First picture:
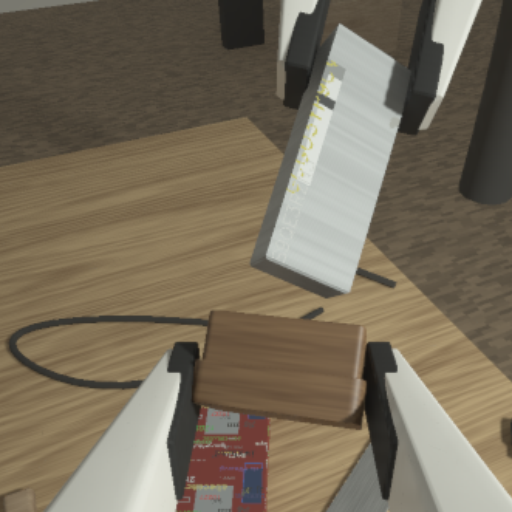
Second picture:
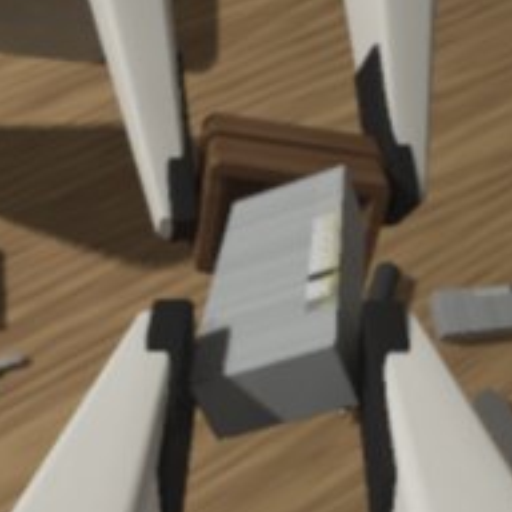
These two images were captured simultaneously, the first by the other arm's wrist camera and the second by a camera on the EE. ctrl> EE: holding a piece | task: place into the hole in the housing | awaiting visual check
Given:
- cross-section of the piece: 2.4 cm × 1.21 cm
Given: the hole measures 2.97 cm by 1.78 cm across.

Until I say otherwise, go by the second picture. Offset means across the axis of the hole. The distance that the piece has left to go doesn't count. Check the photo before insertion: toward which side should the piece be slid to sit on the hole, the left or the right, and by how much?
The left, 2.5 mm

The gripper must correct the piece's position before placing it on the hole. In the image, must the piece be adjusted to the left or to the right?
To the left

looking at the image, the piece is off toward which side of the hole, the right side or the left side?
the right side

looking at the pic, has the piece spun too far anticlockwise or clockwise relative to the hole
anticlockwise

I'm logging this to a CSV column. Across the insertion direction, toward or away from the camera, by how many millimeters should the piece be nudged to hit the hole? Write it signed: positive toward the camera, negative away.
-10.4

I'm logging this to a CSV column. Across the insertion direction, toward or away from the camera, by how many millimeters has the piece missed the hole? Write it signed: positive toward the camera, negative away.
10.4

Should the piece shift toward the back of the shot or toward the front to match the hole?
Toward the back

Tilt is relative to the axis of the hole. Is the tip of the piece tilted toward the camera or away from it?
away

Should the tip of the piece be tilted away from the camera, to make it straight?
No

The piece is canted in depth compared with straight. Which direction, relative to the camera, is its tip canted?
Away from the camera

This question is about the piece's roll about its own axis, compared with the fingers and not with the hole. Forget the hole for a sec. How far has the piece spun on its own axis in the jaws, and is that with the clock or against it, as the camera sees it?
22 degrees against the clock

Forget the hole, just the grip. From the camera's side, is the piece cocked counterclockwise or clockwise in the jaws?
counterclockwise

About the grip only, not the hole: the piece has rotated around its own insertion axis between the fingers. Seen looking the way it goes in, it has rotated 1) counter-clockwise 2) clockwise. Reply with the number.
1

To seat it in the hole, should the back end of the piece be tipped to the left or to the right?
right

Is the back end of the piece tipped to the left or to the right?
left
